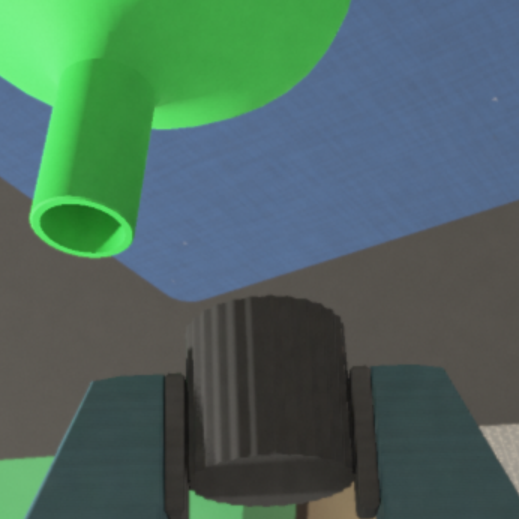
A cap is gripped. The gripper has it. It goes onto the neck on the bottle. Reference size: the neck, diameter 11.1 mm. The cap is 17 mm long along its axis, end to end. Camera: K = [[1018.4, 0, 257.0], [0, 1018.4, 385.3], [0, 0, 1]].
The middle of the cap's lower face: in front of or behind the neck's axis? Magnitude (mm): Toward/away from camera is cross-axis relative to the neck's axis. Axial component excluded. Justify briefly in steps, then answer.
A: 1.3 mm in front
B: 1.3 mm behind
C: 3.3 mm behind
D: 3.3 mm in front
Leading end at [264, 333], neck at [82, 229]
Gap along the axis ≈ 7.6 mm
Pushed straight on, it lands at [269, 273]
Its miss has a component of 16.3 px away from the viewer
Scale that way ≈ 5.01 px/mm
Offset = 16.3 / 5.01 = 3.3 mm
=> C
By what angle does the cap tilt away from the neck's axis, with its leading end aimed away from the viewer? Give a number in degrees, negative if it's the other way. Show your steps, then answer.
Leading end at [264, 333]
10 mm back along its center line: [268, 419]
If it were straight, that would be at [257, 417]
The difference has a component of 1.1 px away from the viewer
At about 4.05 px/mm, that's 1.1 / 4.05 = 0.3 mm
Its back end leans asin(0.3 / 10) = 2° that way, so its leading end points toward the viewer
=> -2
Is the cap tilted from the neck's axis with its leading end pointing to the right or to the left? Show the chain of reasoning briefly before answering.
Leading end at [264, 333]
10 mm back along its center line: [268, 419]
If it were straight, that would be at [257, 417]
The difference has a component of 11.8 px to the right
At about 9.58 px/mm, that's 11.8 / 9.58 = 1.2 mm
Its back end leans asin(1.2 / 10) = 7° that way, so its leading end points to the left
=> Left
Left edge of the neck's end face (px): [30, 221]
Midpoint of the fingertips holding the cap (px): [267, 377]
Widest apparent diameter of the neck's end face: 106 px
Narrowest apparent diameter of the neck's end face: 57 px
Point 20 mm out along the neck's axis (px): [51, 398]
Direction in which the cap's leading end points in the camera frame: [-0.04, -0.92, 0.40]
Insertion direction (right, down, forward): [0.08, -0.90, 0.44]
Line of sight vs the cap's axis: 64°
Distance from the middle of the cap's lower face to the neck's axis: 21.0 mm
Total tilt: 7°
